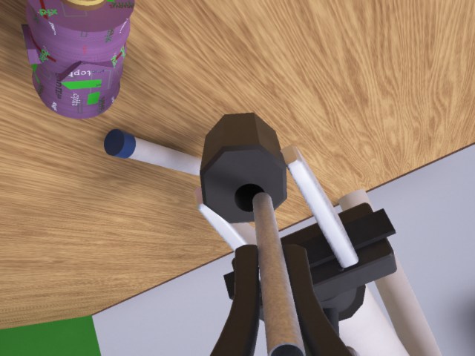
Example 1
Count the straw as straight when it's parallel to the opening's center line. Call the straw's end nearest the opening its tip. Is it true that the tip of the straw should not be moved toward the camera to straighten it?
No

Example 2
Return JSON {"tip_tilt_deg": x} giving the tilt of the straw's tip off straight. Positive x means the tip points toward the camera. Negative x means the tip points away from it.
{"tip_tilt_deg": -7}

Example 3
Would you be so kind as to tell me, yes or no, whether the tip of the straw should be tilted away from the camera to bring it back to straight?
No

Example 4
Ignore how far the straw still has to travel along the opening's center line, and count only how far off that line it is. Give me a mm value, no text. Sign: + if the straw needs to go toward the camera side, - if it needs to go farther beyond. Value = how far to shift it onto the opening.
-1.2

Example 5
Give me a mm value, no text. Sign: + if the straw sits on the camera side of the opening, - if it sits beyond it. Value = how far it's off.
1.2

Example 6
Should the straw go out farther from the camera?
Yes

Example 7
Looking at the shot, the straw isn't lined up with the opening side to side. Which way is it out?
Right

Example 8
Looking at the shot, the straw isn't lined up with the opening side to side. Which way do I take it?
Left
